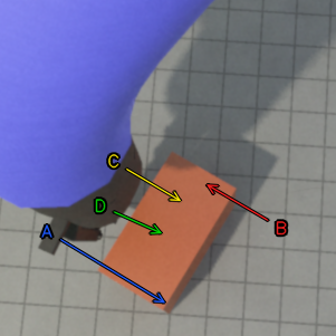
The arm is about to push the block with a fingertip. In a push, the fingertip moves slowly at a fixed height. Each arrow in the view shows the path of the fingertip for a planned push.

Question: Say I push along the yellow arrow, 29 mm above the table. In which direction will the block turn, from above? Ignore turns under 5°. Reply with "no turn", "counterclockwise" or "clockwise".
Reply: clockwise
